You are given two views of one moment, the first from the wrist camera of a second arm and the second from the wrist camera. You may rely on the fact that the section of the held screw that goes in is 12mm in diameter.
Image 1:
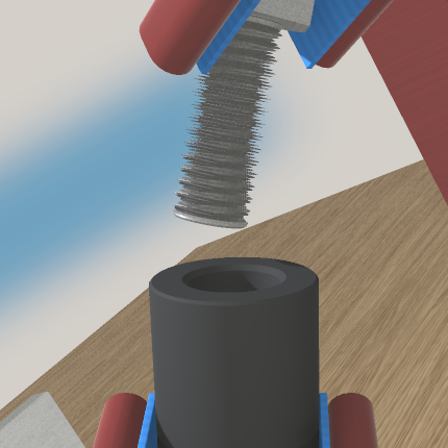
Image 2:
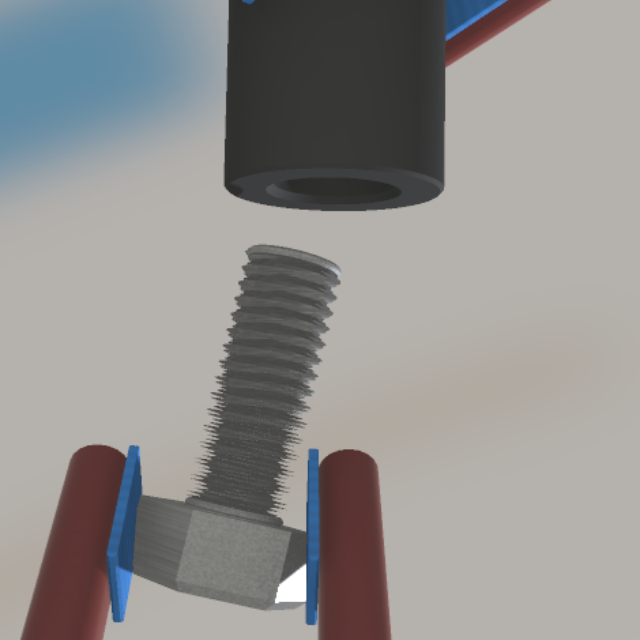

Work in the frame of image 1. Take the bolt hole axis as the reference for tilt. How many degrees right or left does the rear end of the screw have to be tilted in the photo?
12° left.

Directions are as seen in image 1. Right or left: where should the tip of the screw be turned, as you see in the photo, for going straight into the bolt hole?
right

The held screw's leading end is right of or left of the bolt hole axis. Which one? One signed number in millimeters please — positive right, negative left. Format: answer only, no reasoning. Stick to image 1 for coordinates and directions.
-3.3

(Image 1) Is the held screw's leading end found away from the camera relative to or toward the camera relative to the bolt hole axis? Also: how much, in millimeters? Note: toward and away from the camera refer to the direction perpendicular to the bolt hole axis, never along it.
Away, 11.3 mm

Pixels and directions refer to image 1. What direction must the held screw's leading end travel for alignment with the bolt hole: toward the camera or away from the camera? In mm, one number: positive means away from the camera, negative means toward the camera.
-11.3

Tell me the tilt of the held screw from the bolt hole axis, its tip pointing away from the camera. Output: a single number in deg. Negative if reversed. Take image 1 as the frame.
-4

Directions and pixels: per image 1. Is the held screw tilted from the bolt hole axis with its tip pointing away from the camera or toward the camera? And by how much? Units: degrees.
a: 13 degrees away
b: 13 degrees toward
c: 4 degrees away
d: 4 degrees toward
d
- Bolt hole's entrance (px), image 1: (234, 277)
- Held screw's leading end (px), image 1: (209, 220)
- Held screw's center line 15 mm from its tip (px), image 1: (226, 123)
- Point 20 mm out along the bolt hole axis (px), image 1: (229, 136)
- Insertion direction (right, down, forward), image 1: [0.01, 0.97, 0.25]
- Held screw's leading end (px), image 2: (295, 258)
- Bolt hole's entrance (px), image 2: (333, 191)
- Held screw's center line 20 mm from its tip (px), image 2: (255, 423)
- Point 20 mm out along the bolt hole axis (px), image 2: (330, 374)
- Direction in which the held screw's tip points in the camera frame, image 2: [0.23, -0.96, 0.16]
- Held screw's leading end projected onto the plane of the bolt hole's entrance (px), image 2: (296, 209)
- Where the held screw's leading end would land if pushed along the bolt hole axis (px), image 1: (211, 258)
